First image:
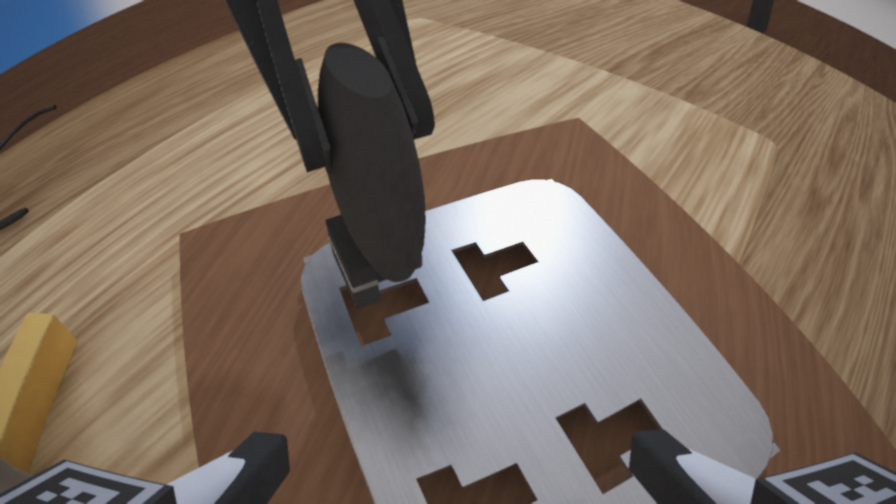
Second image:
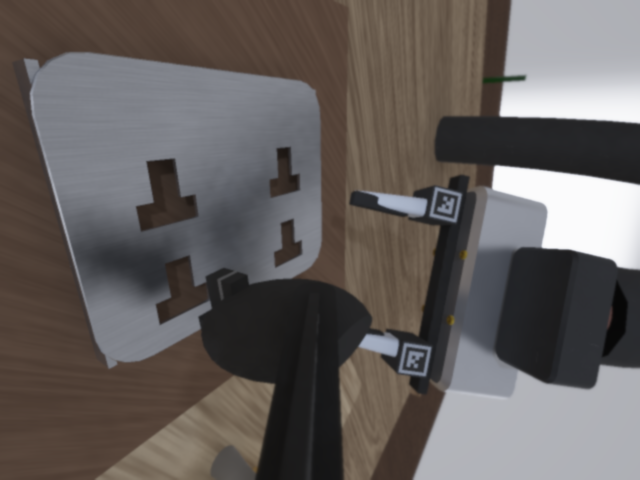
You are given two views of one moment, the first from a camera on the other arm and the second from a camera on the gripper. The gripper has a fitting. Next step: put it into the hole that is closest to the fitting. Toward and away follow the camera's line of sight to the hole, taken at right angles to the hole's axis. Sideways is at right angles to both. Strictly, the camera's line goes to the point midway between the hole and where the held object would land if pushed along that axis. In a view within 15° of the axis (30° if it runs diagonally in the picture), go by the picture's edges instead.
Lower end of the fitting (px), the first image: x=381, y=270
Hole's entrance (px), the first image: x=386, y=302
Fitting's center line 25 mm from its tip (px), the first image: x=371, y=200
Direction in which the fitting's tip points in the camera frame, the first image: [0.00, 0.70, 0.71]
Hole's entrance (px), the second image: x=182, y=286
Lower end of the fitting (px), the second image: x=218, y=295
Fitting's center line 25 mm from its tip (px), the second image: x=263, y=312
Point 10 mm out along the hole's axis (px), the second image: x=197, y=292
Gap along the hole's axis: 19 mm
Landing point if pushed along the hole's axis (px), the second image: x=189, y=283
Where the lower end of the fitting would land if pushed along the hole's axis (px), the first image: x=389, y=310

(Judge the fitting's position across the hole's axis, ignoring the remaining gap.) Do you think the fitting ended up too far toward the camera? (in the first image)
Yes

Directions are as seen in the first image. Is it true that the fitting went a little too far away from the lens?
No

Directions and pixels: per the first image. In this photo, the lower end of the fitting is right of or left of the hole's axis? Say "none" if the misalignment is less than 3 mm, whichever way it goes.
none

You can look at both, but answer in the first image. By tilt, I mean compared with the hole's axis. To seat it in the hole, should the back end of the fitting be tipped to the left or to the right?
left

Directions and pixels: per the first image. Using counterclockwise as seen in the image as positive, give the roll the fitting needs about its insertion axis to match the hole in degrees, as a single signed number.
-2

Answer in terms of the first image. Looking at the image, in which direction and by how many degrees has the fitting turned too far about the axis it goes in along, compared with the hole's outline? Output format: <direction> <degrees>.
counterclockwise 2

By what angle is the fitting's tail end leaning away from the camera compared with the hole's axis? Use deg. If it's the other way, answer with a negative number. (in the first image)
0

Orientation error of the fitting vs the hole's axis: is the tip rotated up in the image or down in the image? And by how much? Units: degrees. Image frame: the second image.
1 deg down

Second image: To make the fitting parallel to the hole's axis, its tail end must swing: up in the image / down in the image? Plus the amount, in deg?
1 deg down

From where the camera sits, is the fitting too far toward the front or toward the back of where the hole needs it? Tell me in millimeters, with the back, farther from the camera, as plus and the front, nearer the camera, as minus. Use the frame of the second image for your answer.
+3 mm

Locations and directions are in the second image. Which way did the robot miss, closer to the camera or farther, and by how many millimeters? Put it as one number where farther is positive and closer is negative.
+3 mm
